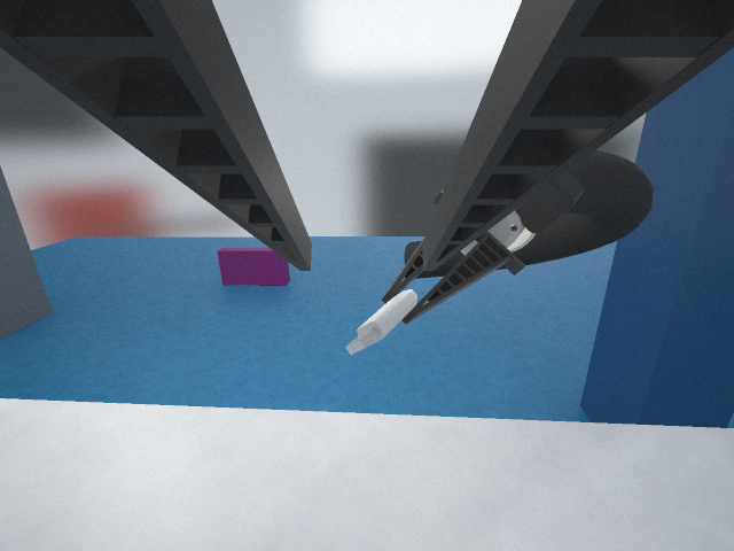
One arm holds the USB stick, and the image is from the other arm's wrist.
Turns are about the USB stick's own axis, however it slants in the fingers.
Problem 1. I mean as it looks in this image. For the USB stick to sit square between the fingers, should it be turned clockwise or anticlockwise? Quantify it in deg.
12° anticlockwise
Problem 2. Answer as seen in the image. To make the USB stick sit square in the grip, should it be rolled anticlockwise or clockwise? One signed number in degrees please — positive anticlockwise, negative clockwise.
12
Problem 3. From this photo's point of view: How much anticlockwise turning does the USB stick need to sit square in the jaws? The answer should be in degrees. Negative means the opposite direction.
12
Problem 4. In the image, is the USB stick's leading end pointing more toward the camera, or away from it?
toward
